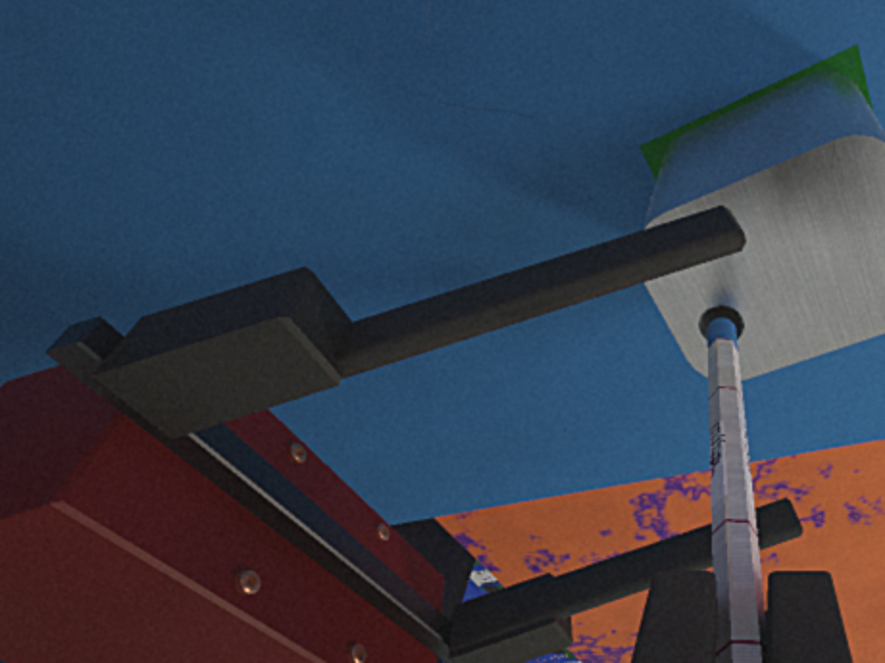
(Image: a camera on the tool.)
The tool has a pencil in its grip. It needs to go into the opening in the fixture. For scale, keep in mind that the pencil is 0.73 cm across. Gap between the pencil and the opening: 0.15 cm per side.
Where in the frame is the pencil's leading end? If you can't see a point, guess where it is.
(721, 329)

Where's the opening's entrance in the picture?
(721, 325)

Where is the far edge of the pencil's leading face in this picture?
(721, 338)

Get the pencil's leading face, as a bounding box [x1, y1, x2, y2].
[711, 319, 731, 338]

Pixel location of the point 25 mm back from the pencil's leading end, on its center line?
(724, 379)

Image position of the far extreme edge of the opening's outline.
(720, 342)

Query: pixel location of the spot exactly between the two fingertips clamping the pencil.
(741, 616)

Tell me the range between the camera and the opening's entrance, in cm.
15.6 cm

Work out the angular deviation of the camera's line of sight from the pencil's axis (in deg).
25.9

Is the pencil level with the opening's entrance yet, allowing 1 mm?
yes

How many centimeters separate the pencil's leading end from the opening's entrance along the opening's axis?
0.0 cm

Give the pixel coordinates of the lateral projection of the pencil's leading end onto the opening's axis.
(721, 326)

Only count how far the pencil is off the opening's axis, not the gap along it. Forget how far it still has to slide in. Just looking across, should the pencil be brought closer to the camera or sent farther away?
closer

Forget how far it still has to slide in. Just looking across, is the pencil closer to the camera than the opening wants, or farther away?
farther away

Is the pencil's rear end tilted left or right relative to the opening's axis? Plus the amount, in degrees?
2.9° right

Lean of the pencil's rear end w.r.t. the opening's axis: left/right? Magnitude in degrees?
2.9° right

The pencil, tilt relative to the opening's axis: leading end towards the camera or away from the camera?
away

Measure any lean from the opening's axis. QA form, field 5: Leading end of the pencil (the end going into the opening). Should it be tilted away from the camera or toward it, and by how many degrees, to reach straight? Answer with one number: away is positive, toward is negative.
-5.3°
